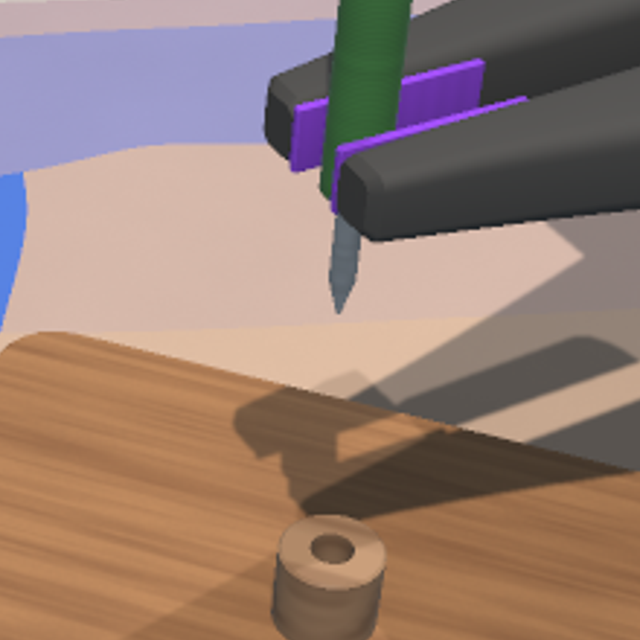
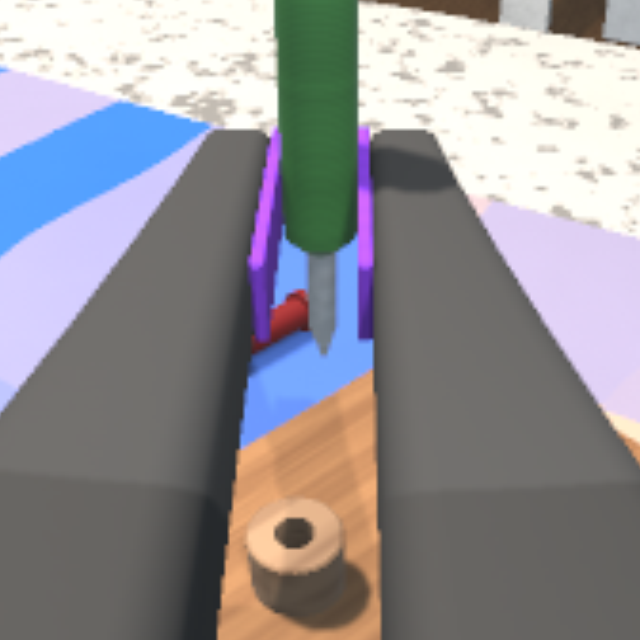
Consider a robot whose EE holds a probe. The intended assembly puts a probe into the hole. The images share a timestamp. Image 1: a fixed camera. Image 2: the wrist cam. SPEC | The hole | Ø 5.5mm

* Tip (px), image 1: [338, 313]
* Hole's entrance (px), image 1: [332, 548]
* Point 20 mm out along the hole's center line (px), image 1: [348, 422]
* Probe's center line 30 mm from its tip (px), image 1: [366, 79]
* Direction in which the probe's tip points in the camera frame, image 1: [-0.04, 0.72, 0.69]
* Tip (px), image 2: [324, 356]
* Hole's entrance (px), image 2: [294, 532]
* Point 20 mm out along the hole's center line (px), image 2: [286, 432]
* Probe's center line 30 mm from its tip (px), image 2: [317, 109]
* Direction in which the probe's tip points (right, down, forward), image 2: [-0.01, 0.90, 0.44]
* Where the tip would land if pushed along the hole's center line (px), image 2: [330, 533]
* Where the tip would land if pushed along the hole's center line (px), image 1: [312, 525]
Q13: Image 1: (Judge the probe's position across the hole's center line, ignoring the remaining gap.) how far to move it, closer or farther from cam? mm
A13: closer, 3.8 mm
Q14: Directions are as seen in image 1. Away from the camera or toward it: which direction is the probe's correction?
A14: Toward the camera.
